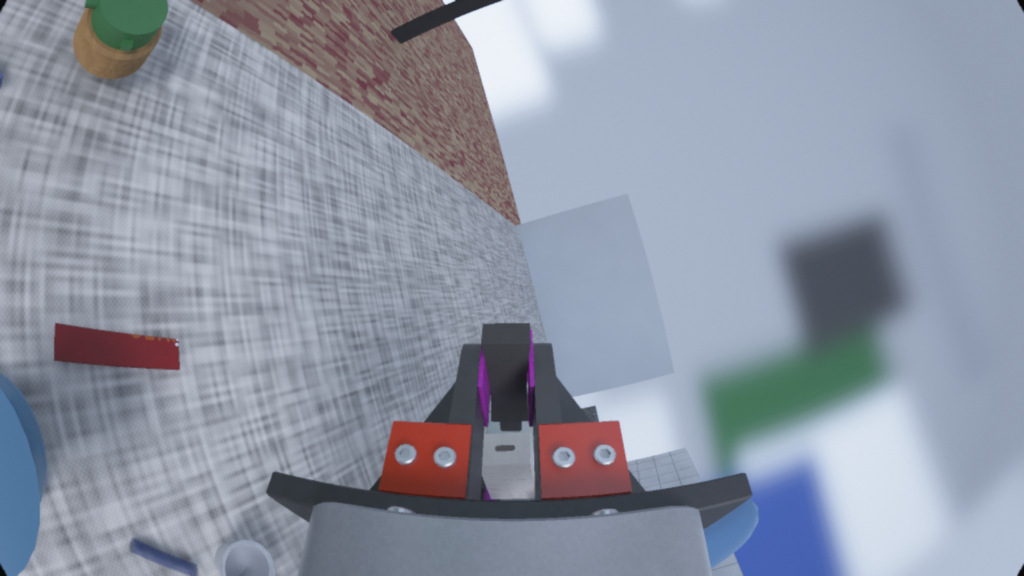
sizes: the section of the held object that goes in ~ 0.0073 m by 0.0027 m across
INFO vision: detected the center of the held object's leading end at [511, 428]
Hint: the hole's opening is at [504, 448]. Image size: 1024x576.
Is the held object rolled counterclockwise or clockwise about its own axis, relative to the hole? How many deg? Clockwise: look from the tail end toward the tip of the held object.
1° counterclockwise
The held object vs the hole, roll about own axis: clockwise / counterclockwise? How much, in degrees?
1° counterclockwise
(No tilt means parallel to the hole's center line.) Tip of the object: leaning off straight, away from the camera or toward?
Away
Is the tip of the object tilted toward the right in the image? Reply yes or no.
no
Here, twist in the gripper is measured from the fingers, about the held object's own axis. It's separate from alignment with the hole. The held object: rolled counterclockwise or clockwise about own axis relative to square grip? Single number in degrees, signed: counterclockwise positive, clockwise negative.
0
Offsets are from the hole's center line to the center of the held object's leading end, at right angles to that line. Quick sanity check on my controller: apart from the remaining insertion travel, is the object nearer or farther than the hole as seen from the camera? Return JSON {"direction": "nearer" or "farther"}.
{"direction": "nearer"}
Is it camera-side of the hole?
Yes.
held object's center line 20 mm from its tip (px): [509, 395]
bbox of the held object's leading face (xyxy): [500, 424, 522, 431]
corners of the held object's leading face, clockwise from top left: [500, 424], [522, 424], [522, 431], [500, 431]
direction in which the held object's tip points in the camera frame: [0.02, 0.78, 0.63]
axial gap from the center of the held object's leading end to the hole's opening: 17.5 mm
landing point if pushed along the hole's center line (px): [517, 457]
